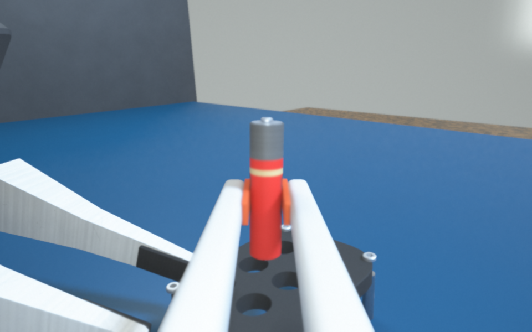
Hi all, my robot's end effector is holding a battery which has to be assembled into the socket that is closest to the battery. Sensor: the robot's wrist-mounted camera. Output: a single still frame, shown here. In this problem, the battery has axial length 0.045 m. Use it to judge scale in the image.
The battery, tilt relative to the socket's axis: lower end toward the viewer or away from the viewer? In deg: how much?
Toward, 2°
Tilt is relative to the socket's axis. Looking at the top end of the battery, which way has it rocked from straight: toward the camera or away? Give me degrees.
Away from the camera, 2°
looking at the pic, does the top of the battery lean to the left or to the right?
right
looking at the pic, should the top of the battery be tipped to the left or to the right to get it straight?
left
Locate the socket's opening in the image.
x=253, y=303
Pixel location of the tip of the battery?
x=265, y=253
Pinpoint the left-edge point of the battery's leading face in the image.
x=250, y=253
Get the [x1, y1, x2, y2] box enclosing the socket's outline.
[235, 293, 271, 315]
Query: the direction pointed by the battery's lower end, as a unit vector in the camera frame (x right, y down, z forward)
[-0.01, 0.97, 0.24]
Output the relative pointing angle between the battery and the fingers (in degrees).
95°
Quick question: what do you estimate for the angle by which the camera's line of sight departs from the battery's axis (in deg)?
63°
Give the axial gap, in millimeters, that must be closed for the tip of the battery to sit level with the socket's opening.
19.0 mm
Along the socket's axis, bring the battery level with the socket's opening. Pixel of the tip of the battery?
x=267, y=302
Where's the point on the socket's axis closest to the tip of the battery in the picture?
x=250, y=254
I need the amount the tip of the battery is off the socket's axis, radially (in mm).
4.9 mm
